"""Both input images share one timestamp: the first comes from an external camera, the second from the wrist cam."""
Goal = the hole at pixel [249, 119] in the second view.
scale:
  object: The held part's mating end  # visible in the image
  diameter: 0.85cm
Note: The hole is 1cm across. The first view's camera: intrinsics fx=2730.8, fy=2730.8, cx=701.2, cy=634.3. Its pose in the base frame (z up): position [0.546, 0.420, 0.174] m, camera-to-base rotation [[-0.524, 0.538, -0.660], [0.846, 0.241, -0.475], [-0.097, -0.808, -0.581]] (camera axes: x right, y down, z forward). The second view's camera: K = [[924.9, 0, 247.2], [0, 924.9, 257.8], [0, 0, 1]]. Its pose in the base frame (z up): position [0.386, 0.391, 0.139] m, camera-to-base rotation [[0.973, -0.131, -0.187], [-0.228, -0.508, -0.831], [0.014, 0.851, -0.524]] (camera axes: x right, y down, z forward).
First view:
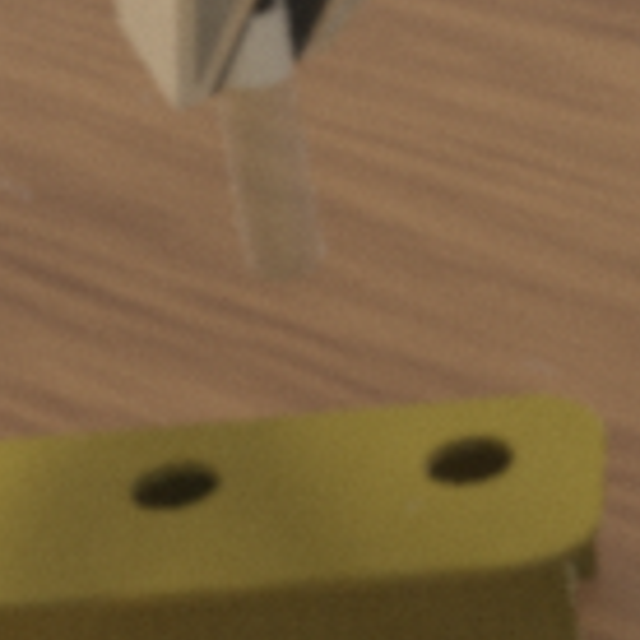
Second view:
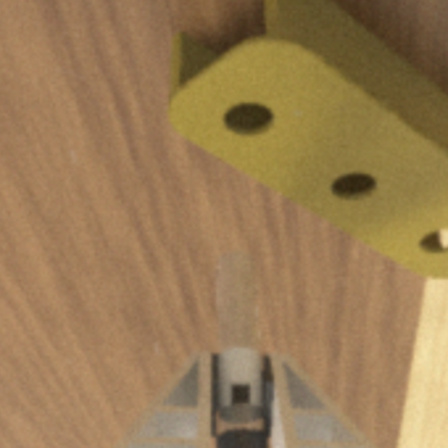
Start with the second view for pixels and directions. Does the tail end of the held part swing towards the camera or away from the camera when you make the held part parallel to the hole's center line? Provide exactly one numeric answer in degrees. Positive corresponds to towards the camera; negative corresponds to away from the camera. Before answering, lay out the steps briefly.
If it were straight, the held part would be seen about 59° from end-on
It's seen about 53° from end-on
Its tail end leans 59 - 53 = 6° towards the camera, so its tip points away from the camera
So: -6
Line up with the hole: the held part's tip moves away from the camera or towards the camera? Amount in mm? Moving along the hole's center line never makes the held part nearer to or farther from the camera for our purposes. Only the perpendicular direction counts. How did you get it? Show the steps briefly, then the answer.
The second view: tip at (235, 261), hole at (249, 119)
The first view: tip at (285, 263), hole at (469, 460)
Let g be the gap along the axis, d the offset away from the second view's camera, and s the offset to the right in the second view
s ≈ -3.1 mm
In the second view it looks 30.2 mm out along the axis: 0.76 g + 0.64 d + 0.01 s = 30.2
In the first view it looks -16.5 mm across the axis (right is positive): -0.59 d - 0.81 s = -16.5
Solving: g = 12.6 mm, d = 32.2 mm
So: Towards, 32.2 mm
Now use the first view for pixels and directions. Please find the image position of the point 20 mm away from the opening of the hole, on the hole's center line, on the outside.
(440, 295)
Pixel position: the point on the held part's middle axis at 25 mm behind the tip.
(251, 64)
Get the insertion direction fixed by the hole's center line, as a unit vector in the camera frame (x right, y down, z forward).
[0.10, 0.81, 0.58]
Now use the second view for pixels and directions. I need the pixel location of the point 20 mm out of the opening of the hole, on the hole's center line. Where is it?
(250, 204)
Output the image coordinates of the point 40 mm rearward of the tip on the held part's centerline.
(241, 429)
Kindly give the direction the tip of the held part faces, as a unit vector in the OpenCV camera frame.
[-0.04, -0.80, 0.60]
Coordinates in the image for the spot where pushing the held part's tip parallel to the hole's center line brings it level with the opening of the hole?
(235, 214)
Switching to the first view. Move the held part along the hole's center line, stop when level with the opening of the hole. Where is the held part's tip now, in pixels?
(305, 359)
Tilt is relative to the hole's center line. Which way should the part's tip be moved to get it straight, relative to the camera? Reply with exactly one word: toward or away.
toward
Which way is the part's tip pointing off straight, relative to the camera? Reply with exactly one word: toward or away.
away
